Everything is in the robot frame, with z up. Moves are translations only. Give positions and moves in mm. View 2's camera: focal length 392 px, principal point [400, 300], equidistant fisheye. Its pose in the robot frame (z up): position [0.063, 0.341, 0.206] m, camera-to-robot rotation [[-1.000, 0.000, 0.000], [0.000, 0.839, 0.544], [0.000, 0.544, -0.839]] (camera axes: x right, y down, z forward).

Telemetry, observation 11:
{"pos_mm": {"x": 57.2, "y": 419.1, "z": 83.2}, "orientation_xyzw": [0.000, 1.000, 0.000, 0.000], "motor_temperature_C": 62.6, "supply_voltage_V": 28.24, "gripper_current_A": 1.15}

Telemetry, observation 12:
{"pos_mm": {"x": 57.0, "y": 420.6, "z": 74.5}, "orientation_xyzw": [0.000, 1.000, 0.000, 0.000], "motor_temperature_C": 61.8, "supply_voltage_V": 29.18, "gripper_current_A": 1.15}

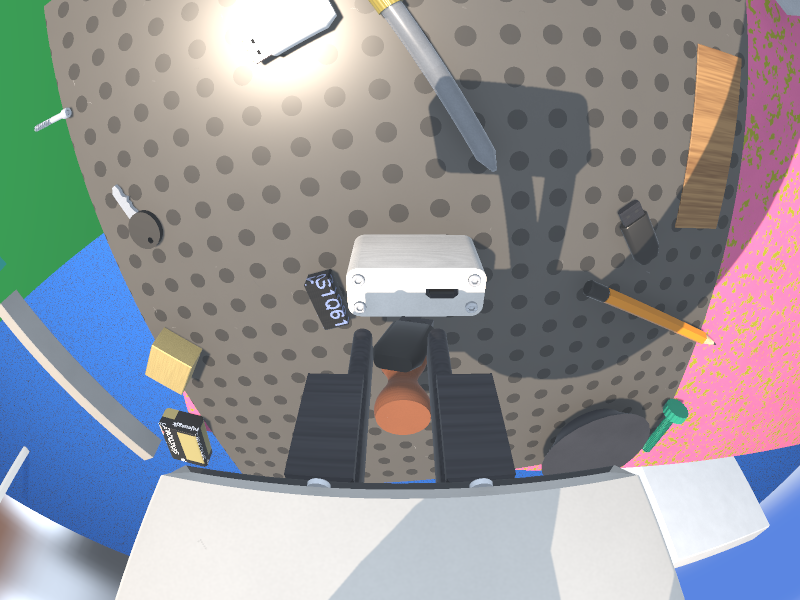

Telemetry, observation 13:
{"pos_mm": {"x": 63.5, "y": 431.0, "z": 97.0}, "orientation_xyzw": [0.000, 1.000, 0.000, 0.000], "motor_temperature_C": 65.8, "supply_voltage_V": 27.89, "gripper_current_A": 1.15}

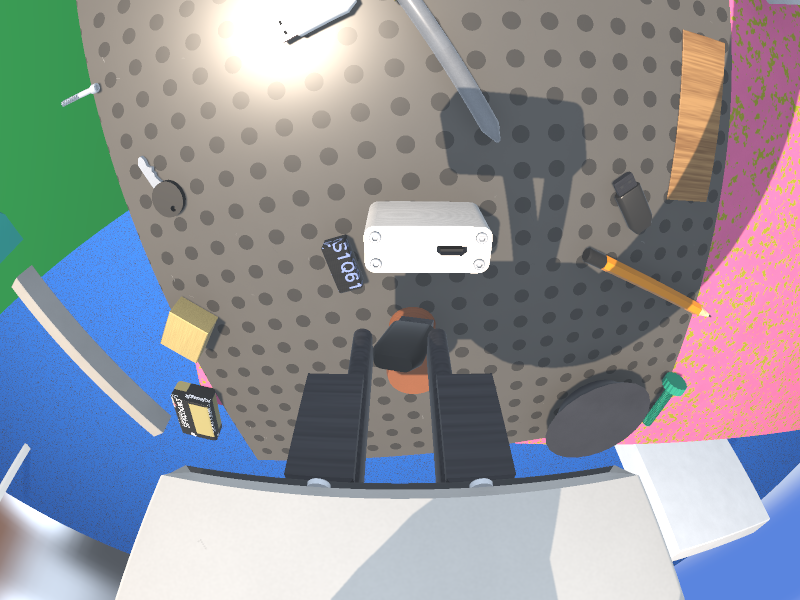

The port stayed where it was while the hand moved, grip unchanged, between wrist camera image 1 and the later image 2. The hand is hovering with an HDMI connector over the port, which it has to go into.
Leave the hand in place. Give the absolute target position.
{"x": 63.5, "y": 431.0, "z": 97.0}
